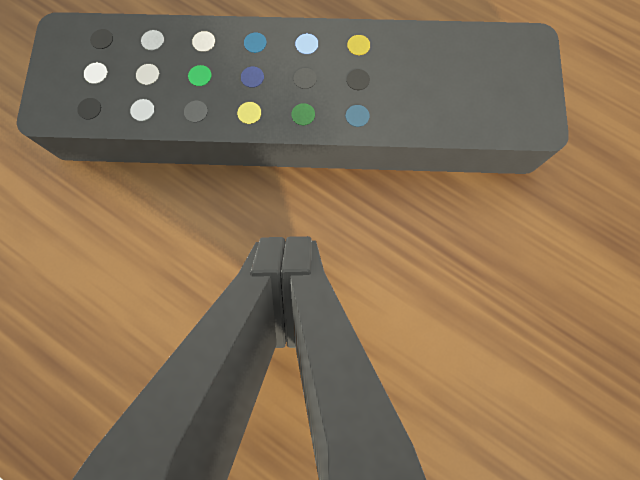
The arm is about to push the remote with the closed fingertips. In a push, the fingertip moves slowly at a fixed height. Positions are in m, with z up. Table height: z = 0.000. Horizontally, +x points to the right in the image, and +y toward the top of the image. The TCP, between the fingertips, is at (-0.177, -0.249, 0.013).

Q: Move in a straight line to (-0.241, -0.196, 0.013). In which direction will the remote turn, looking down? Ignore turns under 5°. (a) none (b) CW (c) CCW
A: b

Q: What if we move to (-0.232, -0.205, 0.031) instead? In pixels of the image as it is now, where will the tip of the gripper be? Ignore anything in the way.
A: (75, 96)

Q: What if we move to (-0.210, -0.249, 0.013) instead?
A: (170, 273)

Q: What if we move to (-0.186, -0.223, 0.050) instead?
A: (231, 120)

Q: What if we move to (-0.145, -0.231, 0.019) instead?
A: (402, 201)
